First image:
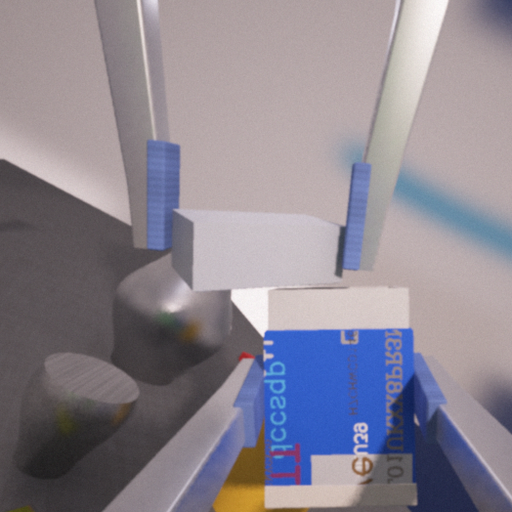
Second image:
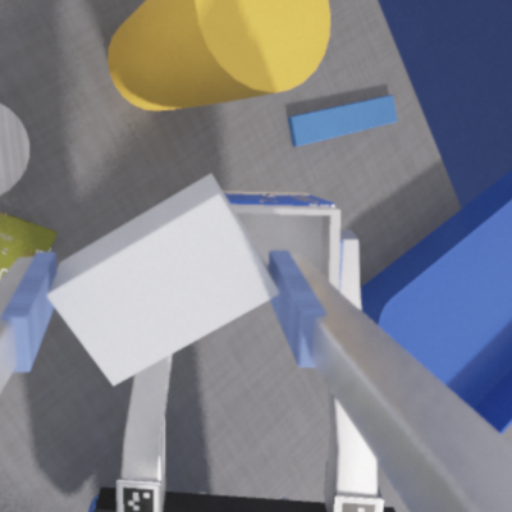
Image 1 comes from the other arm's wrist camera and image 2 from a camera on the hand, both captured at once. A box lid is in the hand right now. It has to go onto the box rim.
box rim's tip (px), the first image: [337, 287]
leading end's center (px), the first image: [256, 275]
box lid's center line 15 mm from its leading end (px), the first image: [259, 232]
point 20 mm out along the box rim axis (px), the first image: [336, 231]
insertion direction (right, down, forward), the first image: [0.01, 1.00, -0.01]
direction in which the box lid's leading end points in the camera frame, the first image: [-0.10, 0.97, 0.23]
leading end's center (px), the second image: [163, 261]
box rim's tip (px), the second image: [260, 252]
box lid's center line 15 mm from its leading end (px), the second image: [163, 285]
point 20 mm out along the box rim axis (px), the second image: [266, 265]
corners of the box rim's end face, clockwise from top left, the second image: [183, 206], [340, 210], [338, 300], [182, 294]
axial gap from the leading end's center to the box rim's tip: 4.9 mm
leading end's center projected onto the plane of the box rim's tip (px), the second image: [164, 258]
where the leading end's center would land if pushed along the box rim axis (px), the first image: [257, 289]
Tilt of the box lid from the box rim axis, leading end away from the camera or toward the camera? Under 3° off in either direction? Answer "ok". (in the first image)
away
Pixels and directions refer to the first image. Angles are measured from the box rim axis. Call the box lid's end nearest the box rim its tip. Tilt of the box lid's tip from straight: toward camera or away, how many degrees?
Away, 14°
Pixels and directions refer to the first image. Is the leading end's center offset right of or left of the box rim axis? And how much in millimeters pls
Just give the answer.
left, 28.2 mm
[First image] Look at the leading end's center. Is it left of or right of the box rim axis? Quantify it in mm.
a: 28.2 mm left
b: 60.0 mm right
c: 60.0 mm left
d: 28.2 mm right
a
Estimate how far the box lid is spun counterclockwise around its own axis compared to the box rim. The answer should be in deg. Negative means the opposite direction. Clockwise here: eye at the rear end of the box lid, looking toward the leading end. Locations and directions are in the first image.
32
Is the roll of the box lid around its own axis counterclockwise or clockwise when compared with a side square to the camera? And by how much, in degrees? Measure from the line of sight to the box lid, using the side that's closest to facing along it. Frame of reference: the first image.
counterclockwise, 22°
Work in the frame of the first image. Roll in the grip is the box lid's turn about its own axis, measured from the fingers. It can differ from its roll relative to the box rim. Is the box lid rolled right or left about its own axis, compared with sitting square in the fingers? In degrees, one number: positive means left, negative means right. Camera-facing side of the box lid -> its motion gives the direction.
-31
